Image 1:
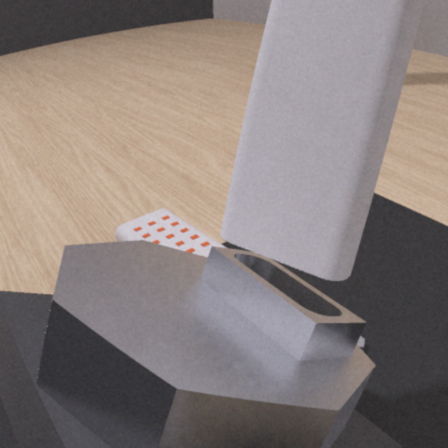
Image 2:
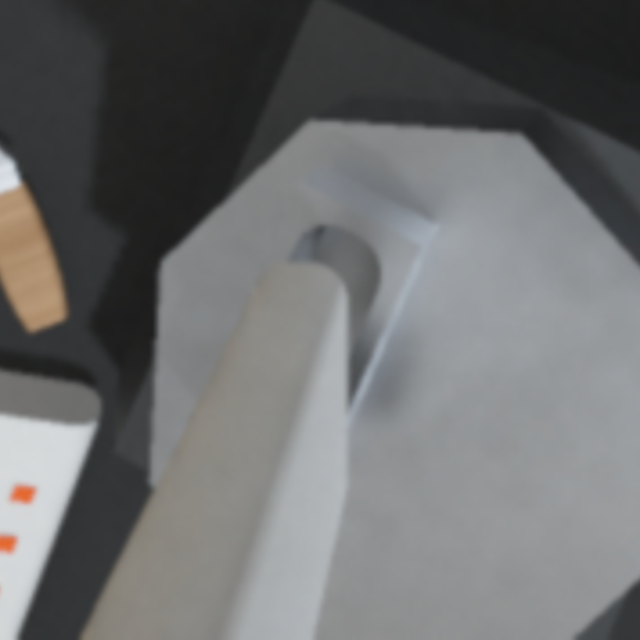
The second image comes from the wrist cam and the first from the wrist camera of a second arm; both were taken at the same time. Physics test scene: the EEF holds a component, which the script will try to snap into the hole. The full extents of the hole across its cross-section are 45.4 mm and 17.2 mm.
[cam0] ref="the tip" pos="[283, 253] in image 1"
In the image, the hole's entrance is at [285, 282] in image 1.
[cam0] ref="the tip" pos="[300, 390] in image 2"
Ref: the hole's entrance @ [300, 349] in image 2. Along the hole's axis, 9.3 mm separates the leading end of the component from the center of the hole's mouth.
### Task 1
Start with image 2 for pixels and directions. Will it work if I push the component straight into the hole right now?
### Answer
No. Swing the component's tail end 9° left and 5° up in the image, pivoting on its tip. Roll it 24° clockwise, as seen from its tail end. Move the component 0.0033 m left and 0.0031 m up in the image. Then push it straight in.
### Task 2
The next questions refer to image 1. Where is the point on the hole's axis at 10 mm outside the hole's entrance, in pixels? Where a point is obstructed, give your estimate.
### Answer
[296, 254]
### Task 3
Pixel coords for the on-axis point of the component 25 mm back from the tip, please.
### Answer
[302, 178]
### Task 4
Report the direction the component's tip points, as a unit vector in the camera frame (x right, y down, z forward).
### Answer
[-0.23, 0.92, 0.32]
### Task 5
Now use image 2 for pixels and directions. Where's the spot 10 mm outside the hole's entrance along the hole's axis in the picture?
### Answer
[280, 372]
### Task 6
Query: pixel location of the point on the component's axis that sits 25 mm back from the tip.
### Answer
[269, 481]
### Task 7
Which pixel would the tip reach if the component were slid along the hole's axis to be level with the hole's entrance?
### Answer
[318, 368]
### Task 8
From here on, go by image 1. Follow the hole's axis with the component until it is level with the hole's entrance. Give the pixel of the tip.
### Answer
[273, 280]
